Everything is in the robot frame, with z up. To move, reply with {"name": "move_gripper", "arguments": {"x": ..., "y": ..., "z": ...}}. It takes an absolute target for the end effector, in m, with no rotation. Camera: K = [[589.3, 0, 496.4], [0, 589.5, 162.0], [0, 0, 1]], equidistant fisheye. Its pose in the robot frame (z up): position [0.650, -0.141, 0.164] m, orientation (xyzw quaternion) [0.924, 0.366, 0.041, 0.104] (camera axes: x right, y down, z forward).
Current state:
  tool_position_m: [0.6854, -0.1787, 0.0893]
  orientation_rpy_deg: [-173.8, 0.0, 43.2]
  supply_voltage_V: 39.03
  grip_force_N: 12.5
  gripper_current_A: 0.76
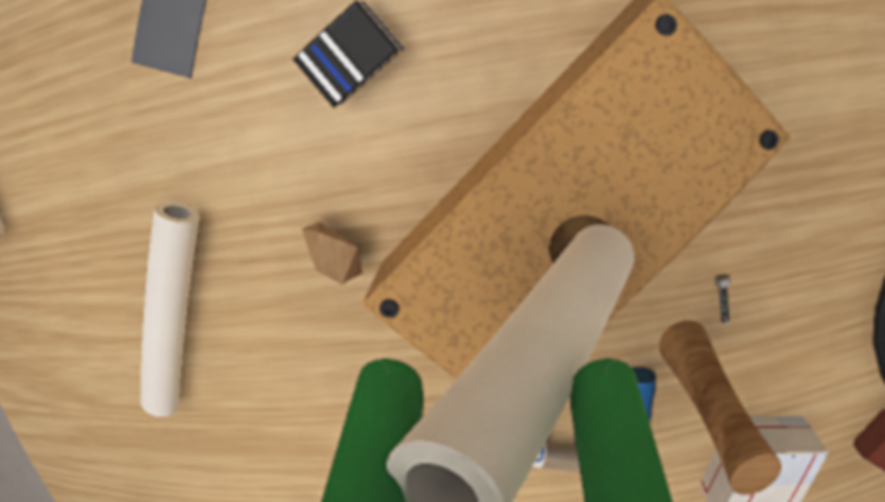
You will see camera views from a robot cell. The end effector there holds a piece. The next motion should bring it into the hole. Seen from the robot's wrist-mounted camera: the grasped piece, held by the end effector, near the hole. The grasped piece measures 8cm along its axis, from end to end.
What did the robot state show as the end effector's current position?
[0.6854, -0.1787, 0.0893]

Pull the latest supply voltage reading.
39.03 V
